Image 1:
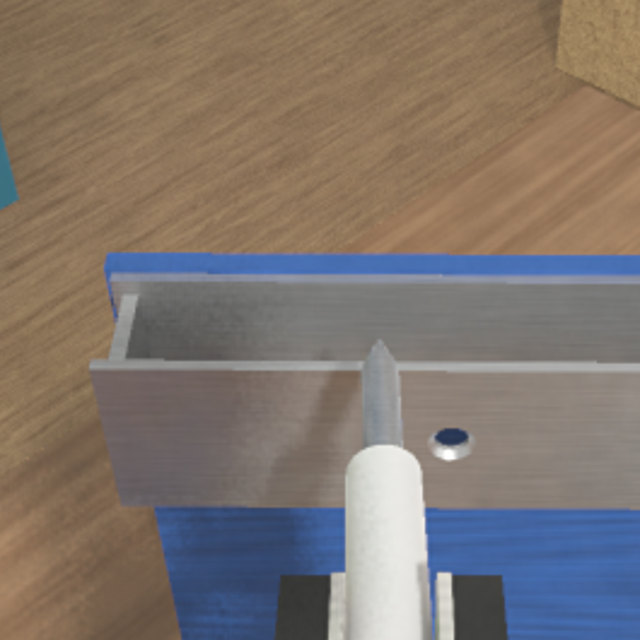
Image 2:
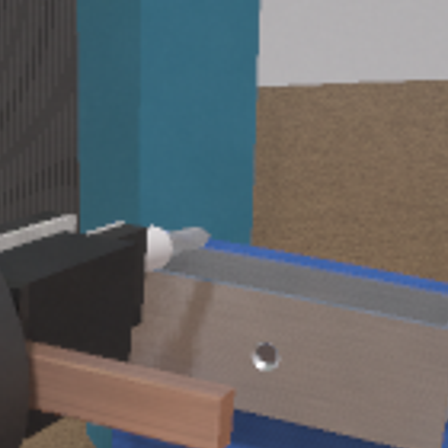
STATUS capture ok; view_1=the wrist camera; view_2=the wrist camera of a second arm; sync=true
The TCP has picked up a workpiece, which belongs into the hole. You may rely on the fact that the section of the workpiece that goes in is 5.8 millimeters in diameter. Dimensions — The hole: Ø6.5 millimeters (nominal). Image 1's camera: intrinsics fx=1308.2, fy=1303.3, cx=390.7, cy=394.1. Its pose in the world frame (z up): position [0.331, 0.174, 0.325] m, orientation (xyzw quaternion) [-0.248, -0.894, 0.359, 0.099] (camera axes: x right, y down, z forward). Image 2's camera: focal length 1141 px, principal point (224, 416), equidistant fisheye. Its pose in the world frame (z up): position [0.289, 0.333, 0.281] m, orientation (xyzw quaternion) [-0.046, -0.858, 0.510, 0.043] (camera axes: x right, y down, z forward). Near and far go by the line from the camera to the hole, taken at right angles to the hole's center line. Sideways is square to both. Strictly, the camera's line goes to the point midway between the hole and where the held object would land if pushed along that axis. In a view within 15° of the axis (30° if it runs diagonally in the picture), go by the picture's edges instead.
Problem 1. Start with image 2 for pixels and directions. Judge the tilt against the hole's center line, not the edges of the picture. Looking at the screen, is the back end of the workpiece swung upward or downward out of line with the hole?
upward

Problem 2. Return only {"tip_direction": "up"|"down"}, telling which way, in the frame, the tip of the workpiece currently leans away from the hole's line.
{"tip_direction": "down"}

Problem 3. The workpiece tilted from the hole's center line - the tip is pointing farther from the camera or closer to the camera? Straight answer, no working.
farther

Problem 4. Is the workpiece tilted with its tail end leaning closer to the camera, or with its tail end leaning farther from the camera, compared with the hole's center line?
closer
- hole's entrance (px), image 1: (451, 443)
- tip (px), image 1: (379, 341)
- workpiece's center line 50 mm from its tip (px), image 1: (385, 540)
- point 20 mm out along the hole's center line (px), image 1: (454, 527)
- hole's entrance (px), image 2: (265, 356)
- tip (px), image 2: (208, 235)
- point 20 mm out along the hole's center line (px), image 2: (237, 383)
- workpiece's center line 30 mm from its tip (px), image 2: (162, 245)
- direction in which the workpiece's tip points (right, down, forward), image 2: [0.37, -0.23, 0.90]
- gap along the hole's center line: 12 mm
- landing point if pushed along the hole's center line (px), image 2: (227, 223)
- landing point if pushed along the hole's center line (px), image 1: (380, 291)
